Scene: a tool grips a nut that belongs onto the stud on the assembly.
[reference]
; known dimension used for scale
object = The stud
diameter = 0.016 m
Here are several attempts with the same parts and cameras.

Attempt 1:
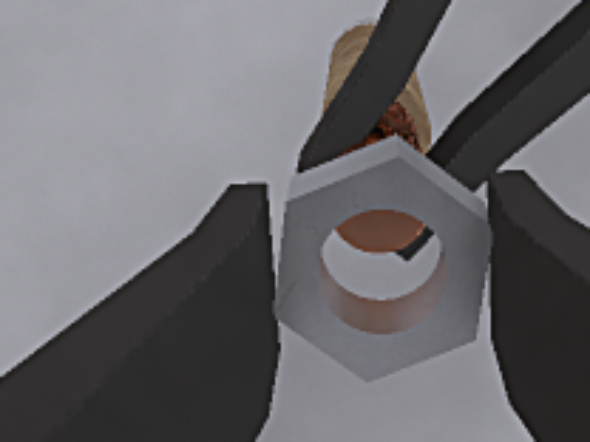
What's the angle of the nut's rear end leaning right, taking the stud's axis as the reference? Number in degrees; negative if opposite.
0.0
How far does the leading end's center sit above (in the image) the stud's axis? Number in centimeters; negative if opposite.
0.00
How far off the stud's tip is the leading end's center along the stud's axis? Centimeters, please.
Unclear from nearly end-on: probably 1.10 to 3.10 cm. A side view would help.

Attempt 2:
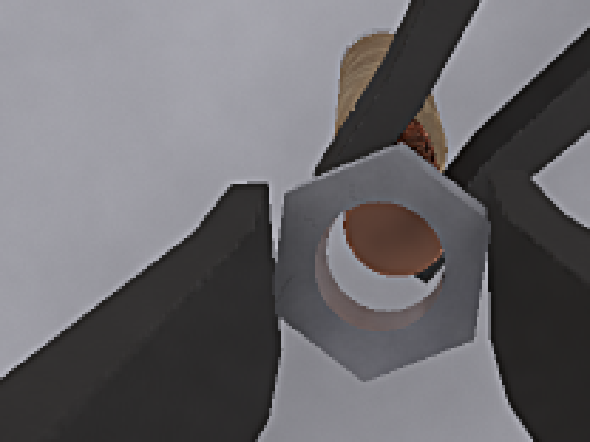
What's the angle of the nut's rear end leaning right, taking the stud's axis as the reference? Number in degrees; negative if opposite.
-4.2
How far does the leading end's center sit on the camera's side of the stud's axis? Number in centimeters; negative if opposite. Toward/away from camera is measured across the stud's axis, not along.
0.05
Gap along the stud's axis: 1.36 cm

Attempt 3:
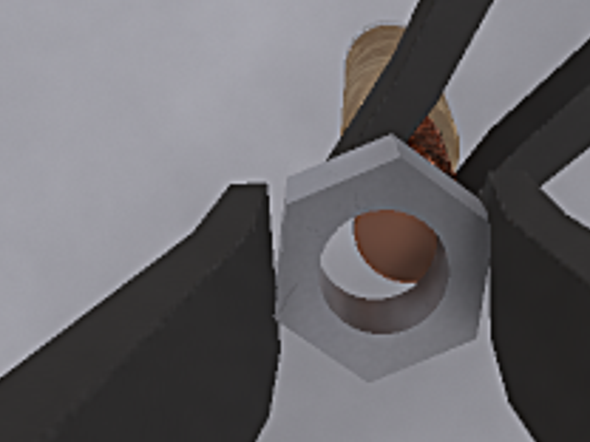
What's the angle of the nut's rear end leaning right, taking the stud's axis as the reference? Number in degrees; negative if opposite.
3.3
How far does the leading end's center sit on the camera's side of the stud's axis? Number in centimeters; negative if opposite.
-0.01
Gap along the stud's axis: 0.32 cm

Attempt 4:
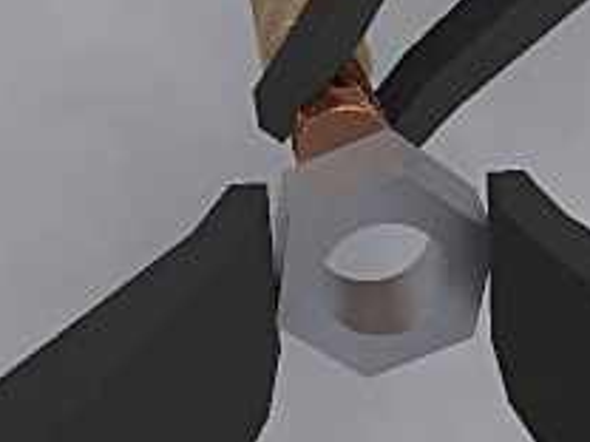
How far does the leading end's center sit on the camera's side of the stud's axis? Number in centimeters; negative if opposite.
0.00
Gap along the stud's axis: 3.08 cm
